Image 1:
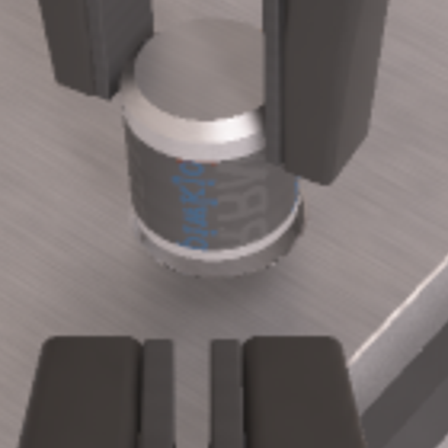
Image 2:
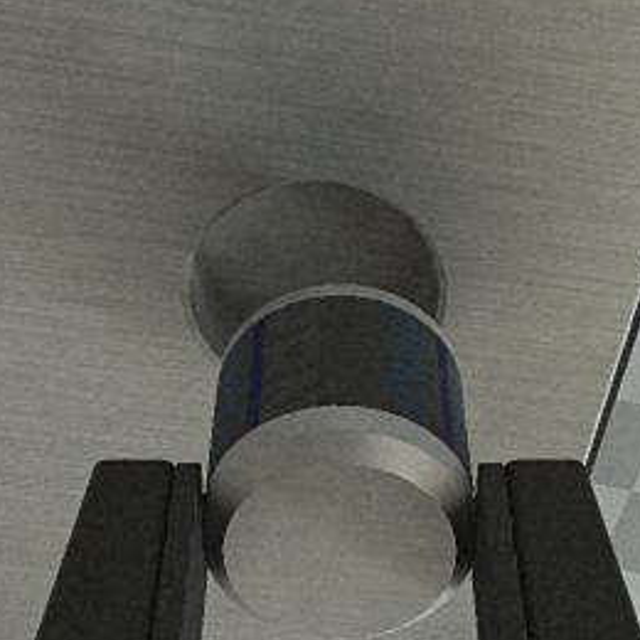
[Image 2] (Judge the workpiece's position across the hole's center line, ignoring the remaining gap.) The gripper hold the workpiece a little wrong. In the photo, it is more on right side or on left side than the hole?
Right side
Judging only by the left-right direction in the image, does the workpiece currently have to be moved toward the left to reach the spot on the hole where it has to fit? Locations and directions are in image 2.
Yes
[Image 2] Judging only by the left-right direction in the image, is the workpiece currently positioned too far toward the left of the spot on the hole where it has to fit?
No
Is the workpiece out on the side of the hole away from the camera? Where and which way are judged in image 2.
Yes
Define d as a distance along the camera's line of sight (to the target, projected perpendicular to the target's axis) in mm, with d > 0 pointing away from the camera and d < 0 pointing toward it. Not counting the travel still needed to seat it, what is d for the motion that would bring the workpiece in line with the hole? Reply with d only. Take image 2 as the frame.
-5
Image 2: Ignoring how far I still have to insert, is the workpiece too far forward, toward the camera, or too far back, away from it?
It's too far back.
